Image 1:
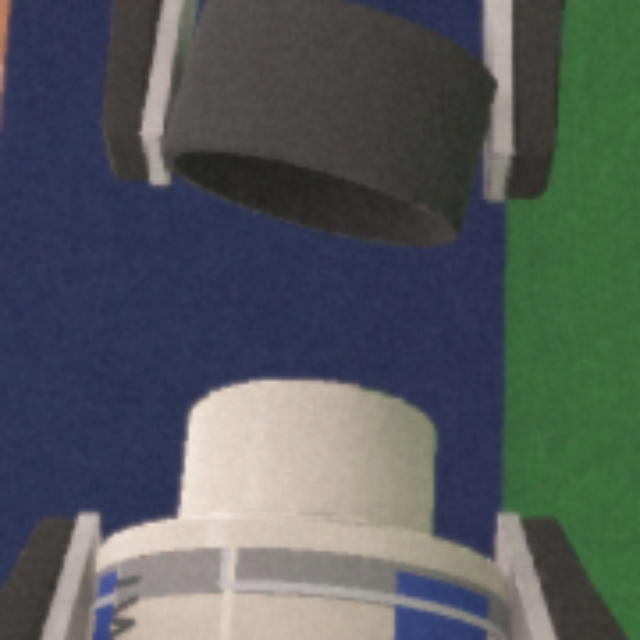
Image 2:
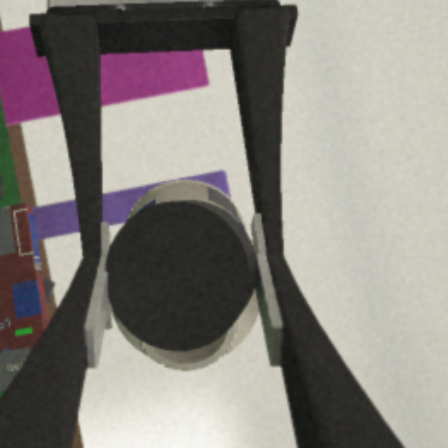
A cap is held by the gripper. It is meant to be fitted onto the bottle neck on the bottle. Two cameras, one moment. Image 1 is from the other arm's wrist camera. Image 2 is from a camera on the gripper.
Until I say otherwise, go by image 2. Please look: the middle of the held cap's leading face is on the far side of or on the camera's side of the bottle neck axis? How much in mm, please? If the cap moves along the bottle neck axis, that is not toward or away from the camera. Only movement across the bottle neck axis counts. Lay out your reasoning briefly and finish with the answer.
Image 2: leading end at [190, 267], bottle neck at [186, 325]
Image 1: leading end at [308, 199], bottle neck at [312, 423]
Let g be the gap along the axis, d the offset away from image 2's camera, and s the offset to the right in image 2
s ≈ 1.4 mm
In image 2 it looks -14.0 mm out along the axis: 0.45 g + 0.89 d - 0.01 s = -14.0
In image 1 it looks 24.4 mm out along the axis: 0.94 g - 0.34 d - 0.01 s = 24.4
Solving: g = 17.2 mm, d = -24.4 mm
Final answer: Camera's side, 24.4 mm
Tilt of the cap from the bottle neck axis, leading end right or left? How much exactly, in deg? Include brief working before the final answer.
Leading end at [190, 267]
10 mm back along its center line: [182, 272]
If it were straight, that would be at [190, 283]
The difference has a component of 8.4 px left
At about 4.2 px/mm, that's 8.4 / 4.2 = 2.0 mm
Its rear end leans asin(2.0 / 10) = 12° that way, so its leading end points right
Final answer: Right, 12 deg
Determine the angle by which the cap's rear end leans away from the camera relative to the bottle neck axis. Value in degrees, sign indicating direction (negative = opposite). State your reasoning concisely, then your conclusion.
Leading end at [190, 267]
10 mm back along its center line: [182, 272]
If it were straight, that would be at [190, 283]
The difference has a component of 10.9 px towards the camera
At about 3.93 px/mm, that's 10.9 / 3.93 = 2.8 mm
Its rear end leans asin(2.8 / 10) = 16° that way, so its leading end points away from the camera
Final answer: -16
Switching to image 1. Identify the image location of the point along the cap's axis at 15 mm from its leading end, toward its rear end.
[343, 72]
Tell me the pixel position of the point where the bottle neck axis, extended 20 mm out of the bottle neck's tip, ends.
[323, 273]
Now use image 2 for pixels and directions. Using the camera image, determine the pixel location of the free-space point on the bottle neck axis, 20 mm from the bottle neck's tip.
[186, 361]
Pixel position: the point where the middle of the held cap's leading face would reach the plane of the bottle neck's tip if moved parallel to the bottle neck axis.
[189, 243]
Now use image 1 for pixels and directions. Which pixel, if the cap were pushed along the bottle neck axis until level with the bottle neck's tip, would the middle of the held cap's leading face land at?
[297, 343]
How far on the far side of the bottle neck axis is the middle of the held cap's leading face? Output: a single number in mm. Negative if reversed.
-24.4
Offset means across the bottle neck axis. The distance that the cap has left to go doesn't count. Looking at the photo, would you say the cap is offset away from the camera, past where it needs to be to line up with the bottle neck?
No
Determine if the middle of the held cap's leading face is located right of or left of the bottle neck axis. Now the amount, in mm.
Left, 2.3 mm
